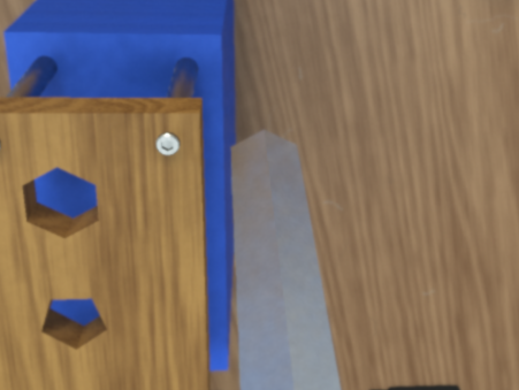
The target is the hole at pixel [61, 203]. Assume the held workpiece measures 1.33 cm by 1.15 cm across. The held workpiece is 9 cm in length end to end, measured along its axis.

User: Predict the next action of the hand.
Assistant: Swing the held workpiece's rear end 4° to the left and 5° nearer to the camera, pivoting on its tip. Shift the held workpiece 33 mm to the left and 17 mm further from the camera. Then slide it straight in.
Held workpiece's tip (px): (264, 162)
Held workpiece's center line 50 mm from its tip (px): (286, 367)
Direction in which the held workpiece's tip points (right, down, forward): [-0.16, -0.48, 0.86]

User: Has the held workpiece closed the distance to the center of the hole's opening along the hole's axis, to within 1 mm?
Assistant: Yes
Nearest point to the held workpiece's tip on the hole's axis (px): (60, 205)
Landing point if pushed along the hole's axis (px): (264, 160)
